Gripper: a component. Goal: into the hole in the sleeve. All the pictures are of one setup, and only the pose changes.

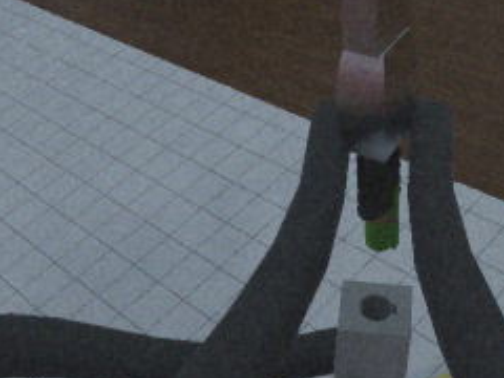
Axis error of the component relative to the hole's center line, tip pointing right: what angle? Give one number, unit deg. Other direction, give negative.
5
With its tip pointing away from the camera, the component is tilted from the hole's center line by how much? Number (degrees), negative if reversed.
-1
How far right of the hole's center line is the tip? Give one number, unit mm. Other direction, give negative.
-0.5
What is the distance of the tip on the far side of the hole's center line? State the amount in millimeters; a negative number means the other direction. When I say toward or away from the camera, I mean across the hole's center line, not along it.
6.0

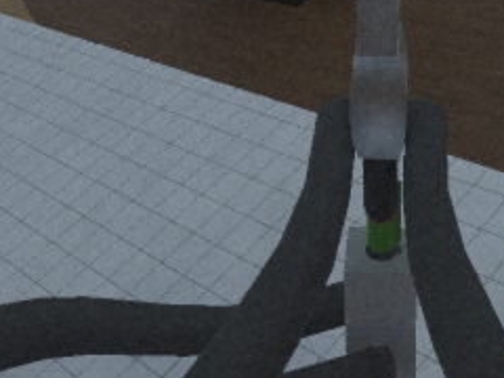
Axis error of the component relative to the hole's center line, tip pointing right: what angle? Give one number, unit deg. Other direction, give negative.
0
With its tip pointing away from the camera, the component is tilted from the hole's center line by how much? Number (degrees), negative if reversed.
0
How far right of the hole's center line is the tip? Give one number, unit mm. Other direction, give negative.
0.0
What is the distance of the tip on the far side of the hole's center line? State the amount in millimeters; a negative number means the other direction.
0.0

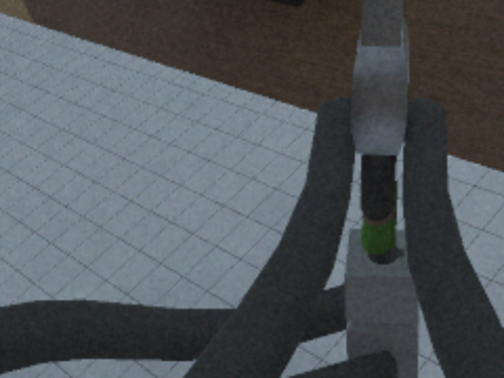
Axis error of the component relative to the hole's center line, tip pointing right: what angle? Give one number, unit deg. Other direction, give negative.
-2
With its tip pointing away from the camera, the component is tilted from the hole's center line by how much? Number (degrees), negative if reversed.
-4
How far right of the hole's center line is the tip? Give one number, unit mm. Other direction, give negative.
-1.1
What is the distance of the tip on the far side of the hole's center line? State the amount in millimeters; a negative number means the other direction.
1.3

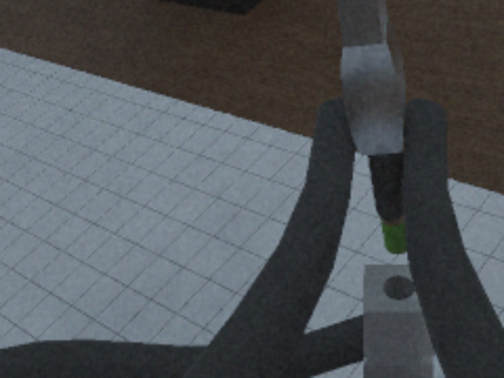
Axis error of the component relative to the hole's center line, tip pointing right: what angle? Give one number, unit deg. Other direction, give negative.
8
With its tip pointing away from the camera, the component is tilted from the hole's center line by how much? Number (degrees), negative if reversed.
-4
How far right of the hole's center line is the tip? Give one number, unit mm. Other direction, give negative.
0.0
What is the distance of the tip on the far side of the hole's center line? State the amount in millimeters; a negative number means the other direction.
0.0

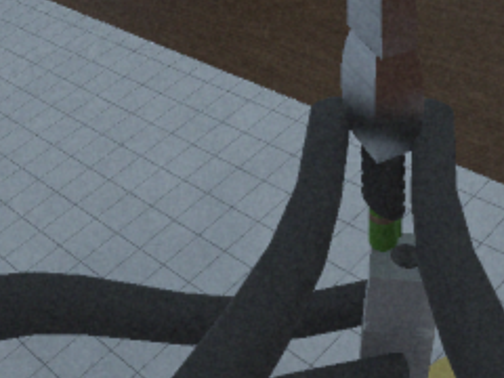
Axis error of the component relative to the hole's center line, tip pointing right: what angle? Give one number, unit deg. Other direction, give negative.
6
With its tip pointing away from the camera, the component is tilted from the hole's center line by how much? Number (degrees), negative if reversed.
0
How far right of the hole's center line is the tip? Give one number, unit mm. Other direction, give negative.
-3.7
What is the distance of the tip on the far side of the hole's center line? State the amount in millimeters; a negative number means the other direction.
1.8

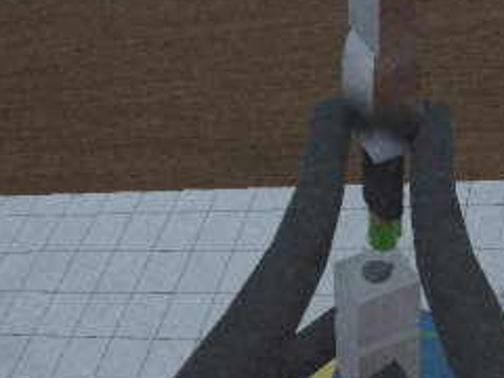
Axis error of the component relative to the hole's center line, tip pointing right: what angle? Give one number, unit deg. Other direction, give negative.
0
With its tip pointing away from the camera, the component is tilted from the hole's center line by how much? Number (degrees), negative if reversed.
0
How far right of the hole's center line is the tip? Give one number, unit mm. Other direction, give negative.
1.1
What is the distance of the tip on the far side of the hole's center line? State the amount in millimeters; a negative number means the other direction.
-1.9

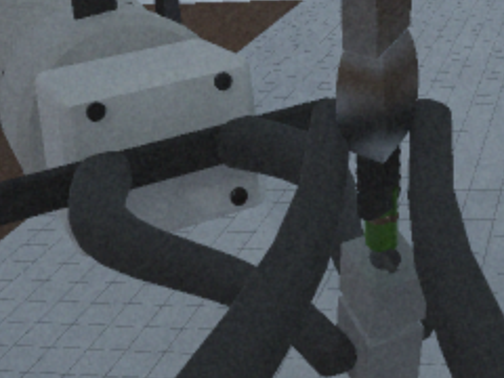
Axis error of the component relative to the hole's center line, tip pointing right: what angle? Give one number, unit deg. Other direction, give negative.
4
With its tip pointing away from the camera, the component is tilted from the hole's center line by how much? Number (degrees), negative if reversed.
0
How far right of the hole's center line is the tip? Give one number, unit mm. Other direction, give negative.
-1.0
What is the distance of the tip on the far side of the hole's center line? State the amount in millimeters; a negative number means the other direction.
1.6

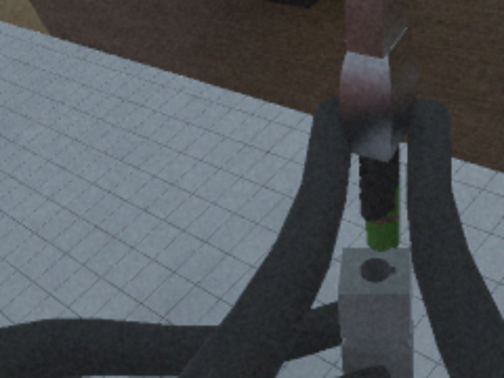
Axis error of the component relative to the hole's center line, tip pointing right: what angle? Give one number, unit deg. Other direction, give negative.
-2
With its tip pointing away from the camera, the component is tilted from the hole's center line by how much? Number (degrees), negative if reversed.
0
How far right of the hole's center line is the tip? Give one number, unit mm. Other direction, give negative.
1.0
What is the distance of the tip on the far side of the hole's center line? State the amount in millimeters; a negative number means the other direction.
0.6
